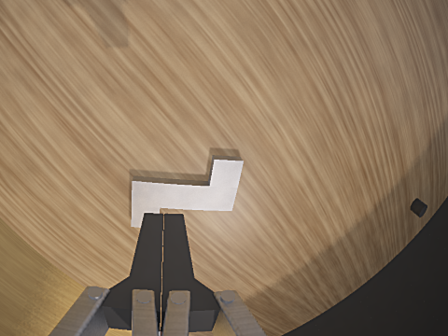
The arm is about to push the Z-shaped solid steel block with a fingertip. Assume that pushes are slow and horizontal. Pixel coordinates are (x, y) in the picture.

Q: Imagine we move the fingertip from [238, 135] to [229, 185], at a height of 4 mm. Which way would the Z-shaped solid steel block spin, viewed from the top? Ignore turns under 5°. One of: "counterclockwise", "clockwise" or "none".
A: clockwise
